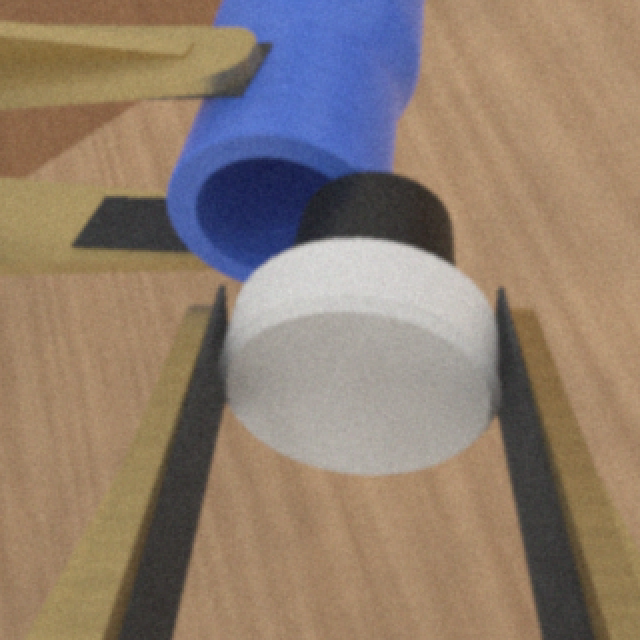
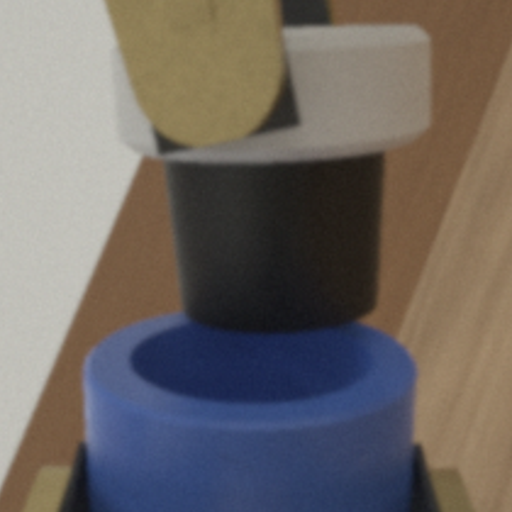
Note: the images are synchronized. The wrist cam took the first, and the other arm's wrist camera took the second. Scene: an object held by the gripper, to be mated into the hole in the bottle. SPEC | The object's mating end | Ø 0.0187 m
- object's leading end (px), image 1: [376, 231]
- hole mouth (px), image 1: [276, 220]
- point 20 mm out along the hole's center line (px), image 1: [242, 363]
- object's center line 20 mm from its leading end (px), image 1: [360, 371]
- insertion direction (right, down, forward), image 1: [0.07, -0.66, 0.75]
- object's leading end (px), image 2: [279, 302]
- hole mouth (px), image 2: [251, 355]
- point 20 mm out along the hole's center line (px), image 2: [253, 95]
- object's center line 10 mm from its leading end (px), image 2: [275, 192]
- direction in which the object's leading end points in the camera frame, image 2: [0.04, 0.96, 0.28]
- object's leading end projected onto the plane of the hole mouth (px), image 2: [279, 310]
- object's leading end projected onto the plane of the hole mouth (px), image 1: [377, 226]

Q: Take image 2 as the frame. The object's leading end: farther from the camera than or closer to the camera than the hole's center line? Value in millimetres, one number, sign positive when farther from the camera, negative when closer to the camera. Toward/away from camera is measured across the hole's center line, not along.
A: 11.5

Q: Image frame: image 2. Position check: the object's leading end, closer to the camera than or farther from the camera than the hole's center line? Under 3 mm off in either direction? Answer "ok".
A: farther

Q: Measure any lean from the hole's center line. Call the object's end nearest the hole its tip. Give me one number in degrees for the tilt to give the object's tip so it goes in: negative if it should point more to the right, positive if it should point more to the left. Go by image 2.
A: +3°

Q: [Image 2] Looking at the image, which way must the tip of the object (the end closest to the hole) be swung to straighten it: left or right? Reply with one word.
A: left

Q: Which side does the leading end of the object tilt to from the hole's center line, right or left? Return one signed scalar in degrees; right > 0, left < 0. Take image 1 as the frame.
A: 1
